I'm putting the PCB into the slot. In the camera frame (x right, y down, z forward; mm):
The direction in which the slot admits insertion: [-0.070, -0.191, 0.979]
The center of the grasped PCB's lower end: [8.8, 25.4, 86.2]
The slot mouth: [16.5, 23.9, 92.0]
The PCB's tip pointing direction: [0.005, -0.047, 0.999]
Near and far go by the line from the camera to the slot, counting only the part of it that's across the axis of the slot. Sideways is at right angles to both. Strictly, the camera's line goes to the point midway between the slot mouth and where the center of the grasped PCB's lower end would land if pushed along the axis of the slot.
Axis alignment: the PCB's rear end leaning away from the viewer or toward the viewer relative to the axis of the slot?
toward
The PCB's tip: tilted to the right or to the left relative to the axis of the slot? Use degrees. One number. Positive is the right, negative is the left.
0.5
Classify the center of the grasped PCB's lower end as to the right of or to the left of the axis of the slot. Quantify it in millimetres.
7.6 mm left
